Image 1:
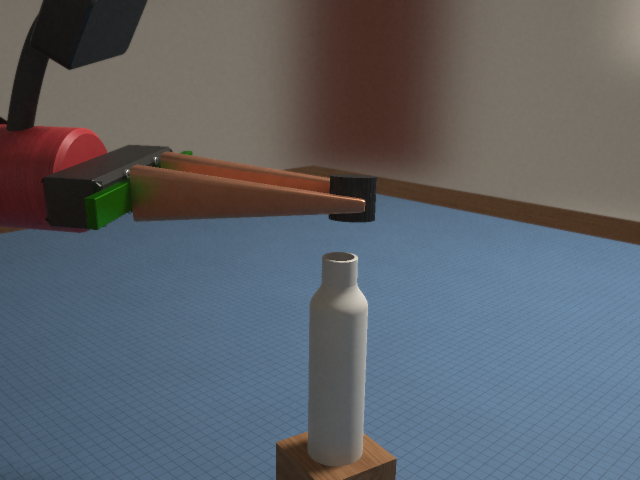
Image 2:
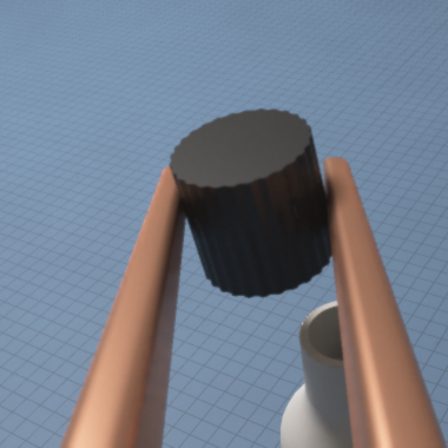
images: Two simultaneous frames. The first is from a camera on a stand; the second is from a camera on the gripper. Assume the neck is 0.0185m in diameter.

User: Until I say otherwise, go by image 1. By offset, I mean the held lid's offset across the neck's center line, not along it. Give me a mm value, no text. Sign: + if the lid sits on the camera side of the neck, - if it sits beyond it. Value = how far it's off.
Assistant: -12.1

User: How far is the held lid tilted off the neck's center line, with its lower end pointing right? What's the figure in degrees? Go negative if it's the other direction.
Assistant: -0.8

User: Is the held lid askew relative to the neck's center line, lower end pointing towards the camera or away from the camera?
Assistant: Towards

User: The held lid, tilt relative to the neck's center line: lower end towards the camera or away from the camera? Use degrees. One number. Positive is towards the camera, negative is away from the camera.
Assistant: 6.1
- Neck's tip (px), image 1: (339,256)
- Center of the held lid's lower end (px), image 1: (351,219)
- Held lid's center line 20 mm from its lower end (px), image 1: (353,181)
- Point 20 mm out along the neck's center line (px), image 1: (340,219)
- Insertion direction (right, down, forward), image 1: [-0.01, 0.96, 0.27]
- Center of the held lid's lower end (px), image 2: (269,252)
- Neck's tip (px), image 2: (348,331)
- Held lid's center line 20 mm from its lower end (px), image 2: (243,158)
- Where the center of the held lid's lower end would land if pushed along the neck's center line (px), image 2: (278,324)
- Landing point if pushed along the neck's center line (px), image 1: (350,250)

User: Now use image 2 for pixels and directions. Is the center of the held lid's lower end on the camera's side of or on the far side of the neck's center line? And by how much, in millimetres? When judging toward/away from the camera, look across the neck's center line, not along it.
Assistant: Far side, 3.7 mm
